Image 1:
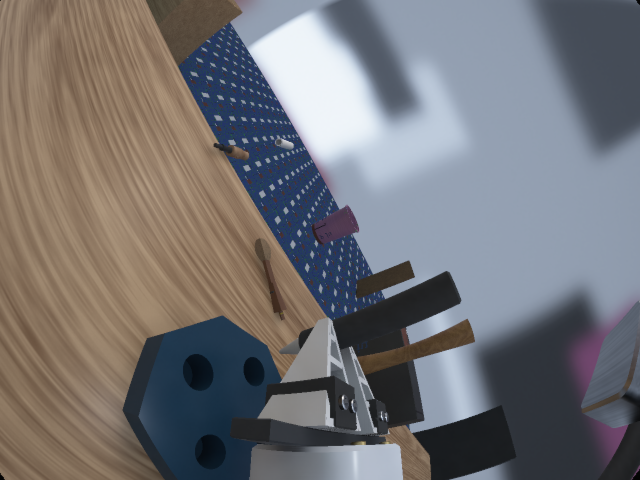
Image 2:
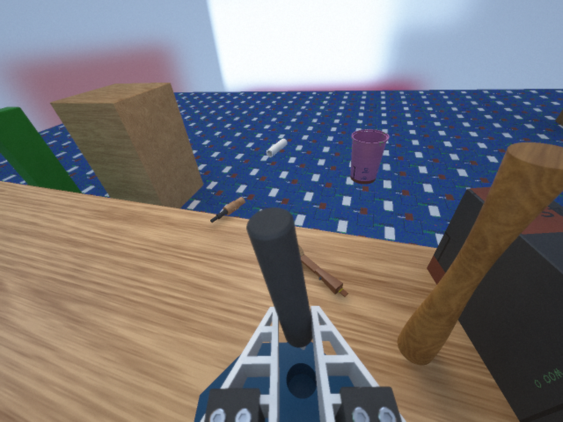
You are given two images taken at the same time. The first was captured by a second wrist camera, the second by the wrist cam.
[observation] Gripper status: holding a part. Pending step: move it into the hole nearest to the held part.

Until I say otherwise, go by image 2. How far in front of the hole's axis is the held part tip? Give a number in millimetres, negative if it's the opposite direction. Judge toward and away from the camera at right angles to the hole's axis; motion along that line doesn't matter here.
-11.2
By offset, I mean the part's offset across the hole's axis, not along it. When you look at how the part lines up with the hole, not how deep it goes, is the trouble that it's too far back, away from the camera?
Yes
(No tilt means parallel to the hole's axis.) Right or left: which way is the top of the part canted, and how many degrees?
Left, 5.7 degrees
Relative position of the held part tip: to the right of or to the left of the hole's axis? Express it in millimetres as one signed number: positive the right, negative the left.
1.6
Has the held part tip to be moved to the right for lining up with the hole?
No
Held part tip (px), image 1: (280, 351)
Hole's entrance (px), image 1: (254, 371)
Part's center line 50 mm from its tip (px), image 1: (359, 327)
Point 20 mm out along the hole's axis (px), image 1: (282, 367)
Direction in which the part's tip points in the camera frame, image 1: [-0.81, 0.45, 0.37]
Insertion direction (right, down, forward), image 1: [-0.87, 0.39, 0.32]
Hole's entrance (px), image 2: (301, 380)
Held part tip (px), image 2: (303, 347)
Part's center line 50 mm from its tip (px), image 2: (290, 300)
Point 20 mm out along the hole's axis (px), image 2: (301, 367)
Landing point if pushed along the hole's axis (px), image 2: (303, 358)
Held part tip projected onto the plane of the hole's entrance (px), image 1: (259, 355)
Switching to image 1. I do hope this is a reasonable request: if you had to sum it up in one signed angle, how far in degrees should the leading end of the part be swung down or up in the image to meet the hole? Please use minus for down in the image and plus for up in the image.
+2.6°
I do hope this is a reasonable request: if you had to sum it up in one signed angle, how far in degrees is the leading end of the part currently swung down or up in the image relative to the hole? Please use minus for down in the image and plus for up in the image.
-2.6°
